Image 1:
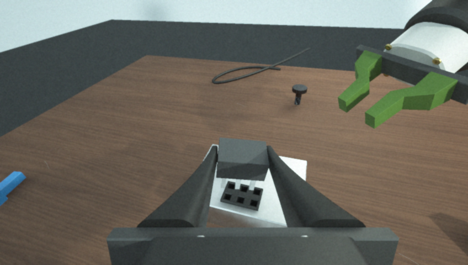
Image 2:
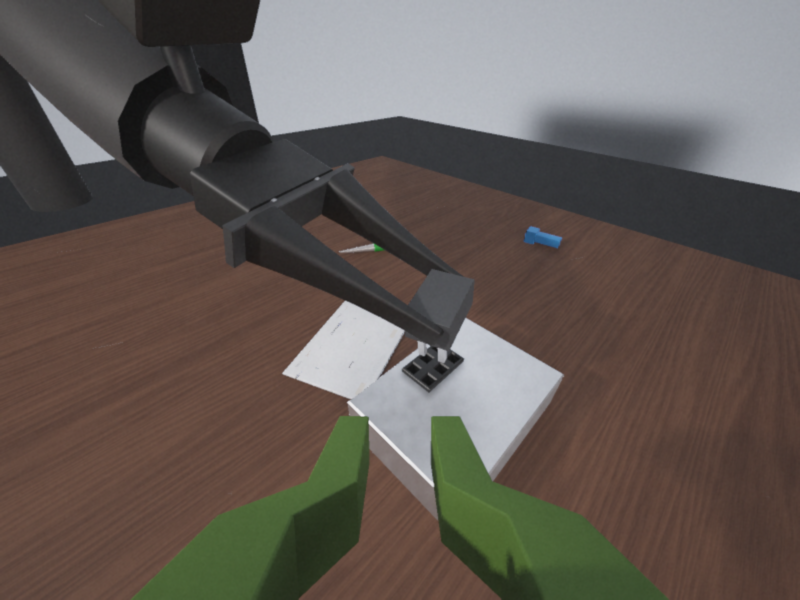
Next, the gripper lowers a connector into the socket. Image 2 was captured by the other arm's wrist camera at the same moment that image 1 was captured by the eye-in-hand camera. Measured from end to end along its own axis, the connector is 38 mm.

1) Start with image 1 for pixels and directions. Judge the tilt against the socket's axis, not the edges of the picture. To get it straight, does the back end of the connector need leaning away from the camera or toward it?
Away from the camera
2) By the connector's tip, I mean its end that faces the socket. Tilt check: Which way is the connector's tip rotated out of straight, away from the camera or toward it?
The tip is rotated 3° away from the camera.
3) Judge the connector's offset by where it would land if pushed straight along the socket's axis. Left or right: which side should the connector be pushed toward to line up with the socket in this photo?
right
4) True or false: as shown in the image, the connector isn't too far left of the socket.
False
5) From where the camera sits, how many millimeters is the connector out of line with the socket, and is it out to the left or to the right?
4.1 mm, to the left
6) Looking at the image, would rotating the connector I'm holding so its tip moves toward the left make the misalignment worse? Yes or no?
Yes
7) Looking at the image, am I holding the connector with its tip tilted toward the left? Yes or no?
Yes
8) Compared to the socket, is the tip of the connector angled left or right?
Left.
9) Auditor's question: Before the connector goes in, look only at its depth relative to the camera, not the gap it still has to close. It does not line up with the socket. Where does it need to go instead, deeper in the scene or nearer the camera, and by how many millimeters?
Nearer the camera, 1.2 mm
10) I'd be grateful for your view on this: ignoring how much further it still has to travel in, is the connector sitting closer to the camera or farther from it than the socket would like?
farther
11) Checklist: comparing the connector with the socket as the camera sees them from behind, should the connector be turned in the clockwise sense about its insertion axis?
Yes
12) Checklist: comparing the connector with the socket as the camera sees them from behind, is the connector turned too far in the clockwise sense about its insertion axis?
No
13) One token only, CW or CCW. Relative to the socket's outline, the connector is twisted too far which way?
CCW
